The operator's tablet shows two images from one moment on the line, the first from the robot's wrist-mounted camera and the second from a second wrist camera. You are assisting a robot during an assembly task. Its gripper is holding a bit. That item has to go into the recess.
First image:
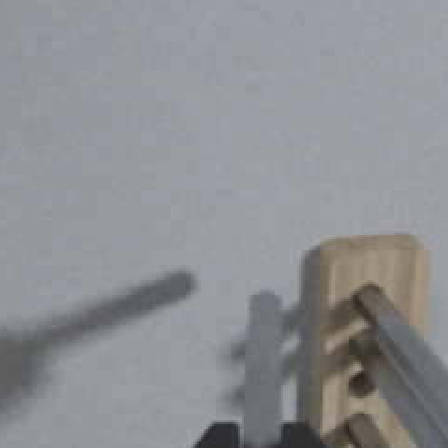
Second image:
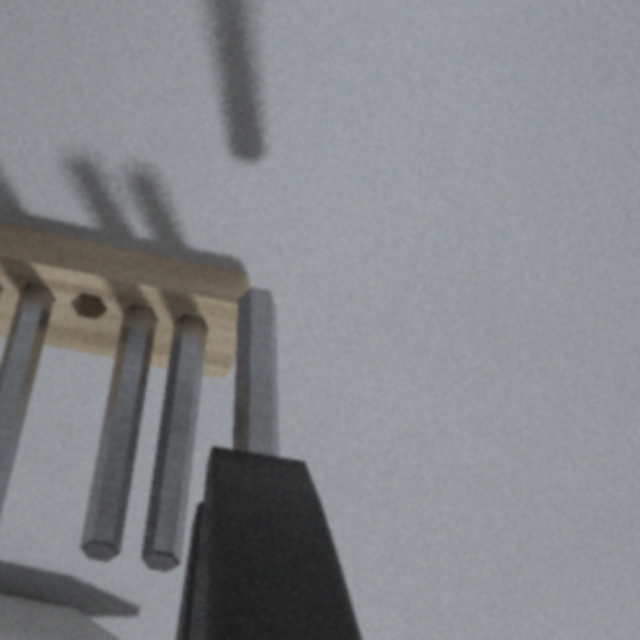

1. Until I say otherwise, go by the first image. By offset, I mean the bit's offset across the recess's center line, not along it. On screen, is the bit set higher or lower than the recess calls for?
higher

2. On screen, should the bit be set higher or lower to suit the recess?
lower

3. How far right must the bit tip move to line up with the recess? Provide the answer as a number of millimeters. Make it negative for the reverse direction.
29.6

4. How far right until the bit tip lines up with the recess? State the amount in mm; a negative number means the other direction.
29.6

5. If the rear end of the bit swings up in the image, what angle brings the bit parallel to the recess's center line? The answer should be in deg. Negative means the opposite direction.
0

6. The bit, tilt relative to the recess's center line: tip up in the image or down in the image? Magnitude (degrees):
0 degrees

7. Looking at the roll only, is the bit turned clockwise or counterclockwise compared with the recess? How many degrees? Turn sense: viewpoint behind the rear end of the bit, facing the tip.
Clockwise, 1 degree

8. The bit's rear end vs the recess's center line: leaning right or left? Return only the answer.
Left

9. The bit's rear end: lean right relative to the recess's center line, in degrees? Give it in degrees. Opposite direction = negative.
-14
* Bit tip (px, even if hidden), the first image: [265, 304]
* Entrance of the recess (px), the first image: [361, 385]
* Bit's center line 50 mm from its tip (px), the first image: [261, 426]
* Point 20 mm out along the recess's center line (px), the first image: [387, 424]
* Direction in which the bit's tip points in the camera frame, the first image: [0.02, -0.54, 0.84]
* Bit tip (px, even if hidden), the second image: [257, 302]
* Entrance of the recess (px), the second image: [89, 306]
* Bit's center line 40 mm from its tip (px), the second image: [256, 422]
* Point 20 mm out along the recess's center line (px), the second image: [74, 372]
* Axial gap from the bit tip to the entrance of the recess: 19.5 mm
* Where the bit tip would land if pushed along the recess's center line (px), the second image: [262, 236]
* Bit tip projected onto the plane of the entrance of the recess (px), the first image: [245, 270]
